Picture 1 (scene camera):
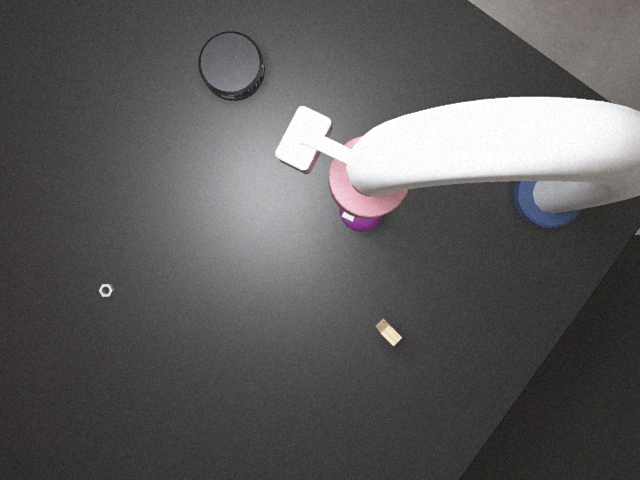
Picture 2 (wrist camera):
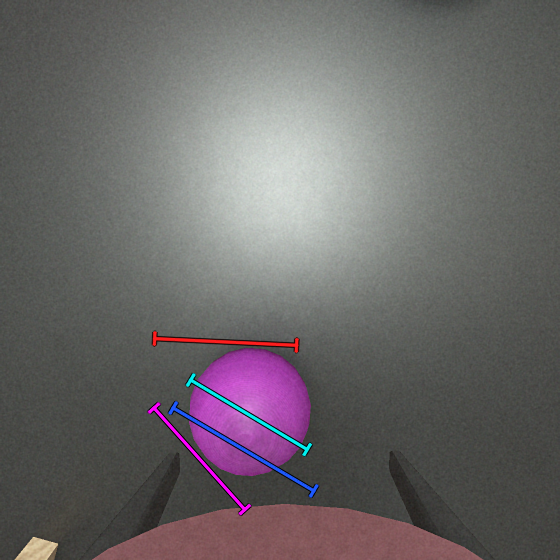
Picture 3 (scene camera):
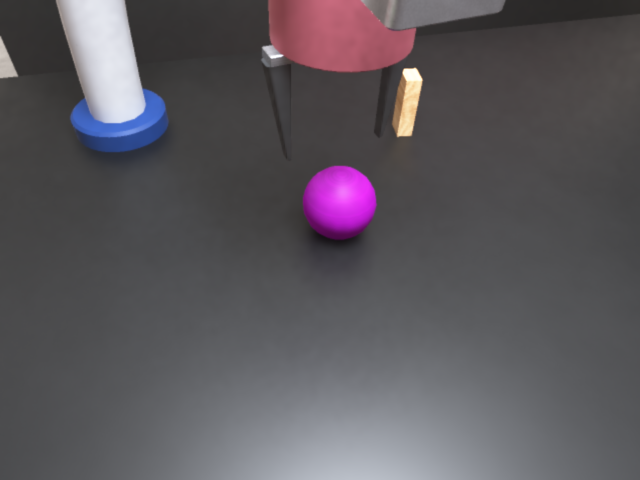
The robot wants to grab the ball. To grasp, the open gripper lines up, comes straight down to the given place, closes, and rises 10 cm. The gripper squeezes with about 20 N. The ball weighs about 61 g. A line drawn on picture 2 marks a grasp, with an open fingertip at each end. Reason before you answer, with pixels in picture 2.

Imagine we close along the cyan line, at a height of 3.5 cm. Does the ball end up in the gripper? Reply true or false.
Open fingertips: (190, 380) and (307, 449)
Way in: clear.
The fingers overlap it by 2.3 cm from their tips.
Width at the pads: 5.6 cm
Once gripped, the pads press on it about 10° from head-on.
Weight: about 61 g
Center of mass: (250, 408), 0.1 cm horizontally from the middle of where it's gripped
The pads can hold that.
Answer: true
